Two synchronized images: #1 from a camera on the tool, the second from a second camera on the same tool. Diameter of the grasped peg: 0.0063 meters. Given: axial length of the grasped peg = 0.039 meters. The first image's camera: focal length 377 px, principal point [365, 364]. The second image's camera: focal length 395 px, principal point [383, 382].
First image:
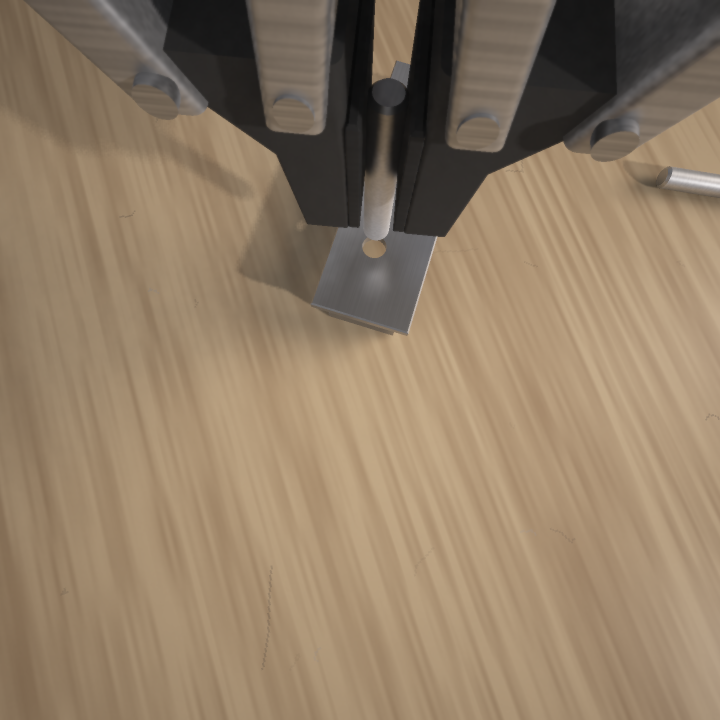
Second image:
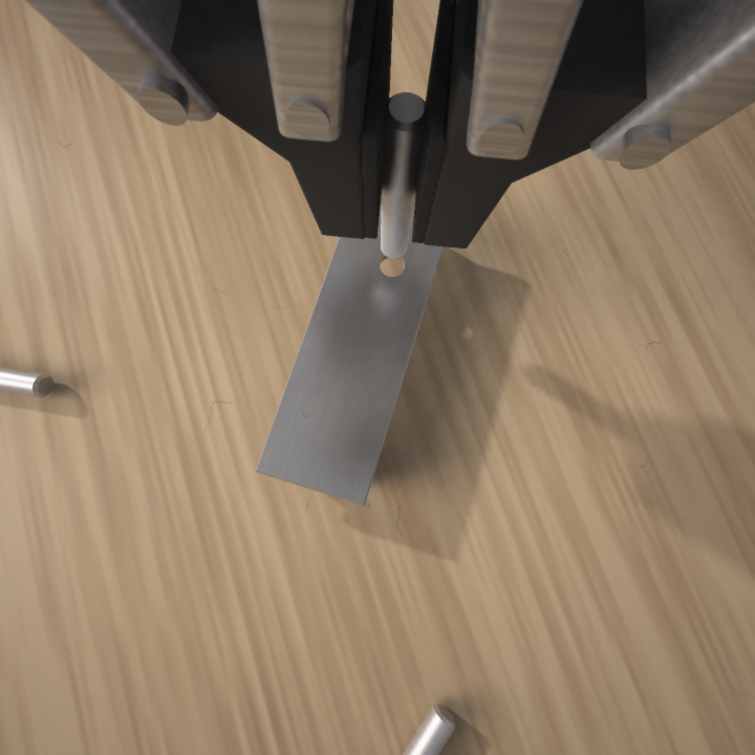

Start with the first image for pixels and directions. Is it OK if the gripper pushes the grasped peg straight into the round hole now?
Yes. It's lined up and straight, so push it straight in.
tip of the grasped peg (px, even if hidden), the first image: [375, 229]
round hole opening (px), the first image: [374, 246]
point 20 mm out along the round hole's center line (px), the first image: [378, 202]
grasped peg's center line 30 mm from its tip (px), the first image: [384, 136]
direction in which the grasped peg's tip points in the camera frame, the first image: [-0.02, 0.17, 0.99]
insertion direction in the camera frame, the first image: [-0.02, 0.17, 0.99]
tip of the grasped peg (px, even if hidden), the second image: [393, 247]
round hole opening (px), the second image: [392, 265]
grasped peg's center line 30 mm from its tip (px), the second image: [402, 152]
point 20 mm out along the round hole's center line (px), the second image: [396, 220]
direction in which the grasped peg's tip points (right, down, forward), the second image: [-0.02, 0.17, 0.99]
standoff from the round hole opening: 8.8 mm
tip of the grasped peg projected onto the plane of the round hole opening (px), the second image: [392, 264]
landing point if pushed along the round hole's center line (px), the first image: [374, 246]
